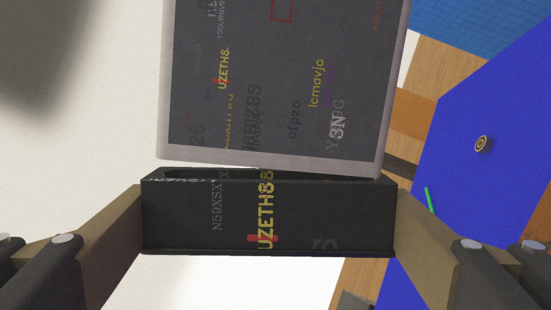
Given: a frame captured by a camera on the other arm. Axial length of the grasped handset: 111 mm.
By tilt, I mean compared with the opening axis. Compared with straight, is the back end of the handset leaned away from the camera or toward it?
Toward the camera
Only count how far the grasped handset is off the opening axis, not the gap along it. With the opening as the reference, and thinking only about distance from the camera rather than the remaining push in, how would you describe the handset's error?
Closer to the camera than the target
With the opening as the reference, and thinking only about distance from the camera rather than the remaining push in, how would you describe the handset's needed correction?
Further from the camera
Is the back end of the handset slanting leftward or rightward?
It slants rightward.
